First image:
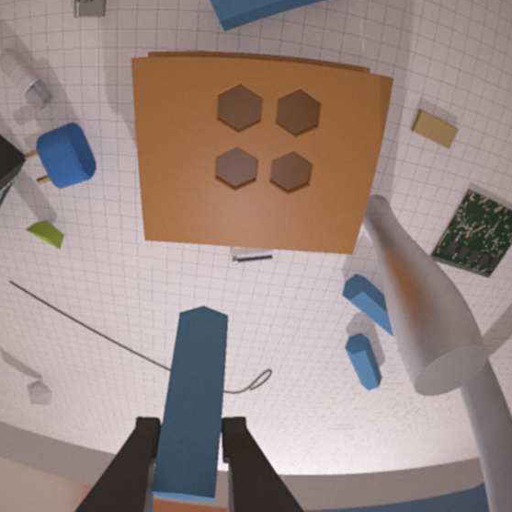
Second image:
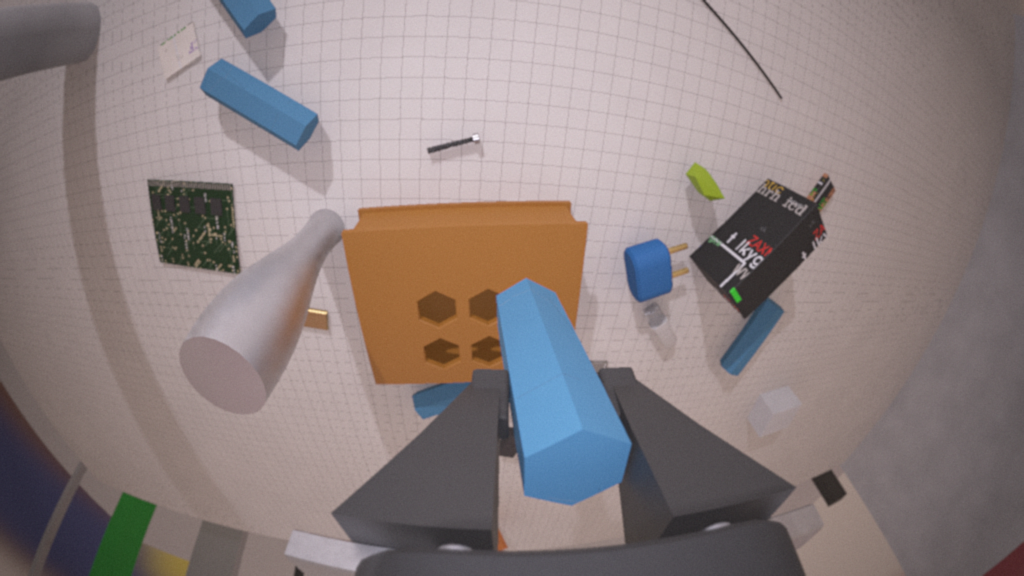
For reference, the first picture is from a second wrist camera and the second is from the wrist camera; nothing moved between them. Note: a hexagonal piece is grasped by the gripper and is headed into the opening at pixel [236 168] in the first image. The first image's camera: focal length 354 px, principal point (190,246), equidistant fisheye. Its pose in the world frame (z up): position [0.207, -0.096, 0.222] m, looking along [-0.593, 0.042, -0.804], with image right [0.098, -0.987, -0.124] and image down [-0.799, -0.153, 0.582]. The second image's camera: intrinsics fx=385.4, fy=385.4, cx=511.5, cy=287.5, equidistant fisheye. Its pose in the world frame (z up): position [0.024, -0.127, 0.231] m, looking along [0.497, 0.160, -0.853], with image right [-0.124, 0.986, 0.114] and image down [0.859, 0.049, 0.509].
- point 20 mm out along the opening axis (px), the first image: (235,186)
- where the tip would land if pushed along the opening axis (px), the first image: (214,236)
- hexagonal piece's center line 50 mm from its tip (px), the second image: (555,401)
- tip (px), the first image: (204,321)

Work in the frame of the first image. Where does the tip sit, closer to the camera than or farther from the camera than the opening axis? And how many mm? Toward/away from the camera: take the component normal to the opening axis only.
farther, 42 mm

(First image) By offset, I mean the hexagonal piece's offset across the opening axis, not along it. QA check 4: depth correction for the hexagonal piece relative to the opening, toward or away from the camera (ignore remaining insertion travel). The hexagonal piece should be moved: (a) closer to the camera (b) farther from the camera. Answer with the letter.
a
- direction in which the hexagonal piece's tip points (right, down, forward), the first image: [0.11, -0.69, 0.71]
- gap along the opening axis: 64 mm
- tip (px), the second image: (526,309)

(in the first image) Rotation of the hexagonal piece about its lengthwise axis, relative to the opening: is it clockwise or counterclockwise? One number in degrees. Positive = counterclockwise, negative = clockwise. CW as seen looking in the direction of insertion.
1
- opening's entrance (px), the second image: (488,308)
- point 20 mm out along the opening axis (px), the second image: (491,330)
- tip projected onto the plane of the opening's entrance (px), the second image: (507,236)

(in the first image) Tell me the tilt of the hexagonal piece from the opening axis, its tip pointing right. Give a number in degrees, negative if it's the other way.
-1
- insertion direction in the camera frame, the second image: [-0.11, -0.51, 0.85]
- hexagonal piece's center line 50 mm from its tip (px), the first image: (191,437)

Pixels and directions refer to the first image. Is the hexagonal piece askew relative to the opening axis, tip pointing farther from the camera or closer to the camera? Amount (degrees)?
closer, 8°

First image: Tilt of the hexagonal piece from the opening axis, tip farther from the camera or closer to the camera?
closer
